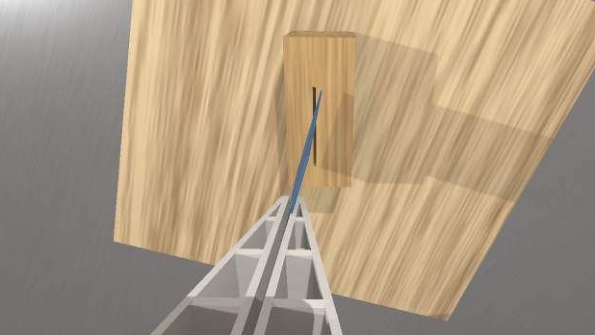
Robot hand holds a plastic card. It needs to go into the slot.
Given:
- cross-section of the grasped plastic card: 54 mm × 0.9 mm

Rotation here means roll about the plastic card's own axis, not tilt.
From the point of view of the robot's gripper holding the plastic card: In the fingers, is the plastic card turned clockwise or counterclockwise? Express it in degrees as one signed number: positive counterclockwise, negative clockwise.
-15.8
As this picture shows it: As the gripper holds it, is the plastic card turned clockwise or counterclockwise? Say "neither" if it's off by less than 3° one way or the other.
clockwise
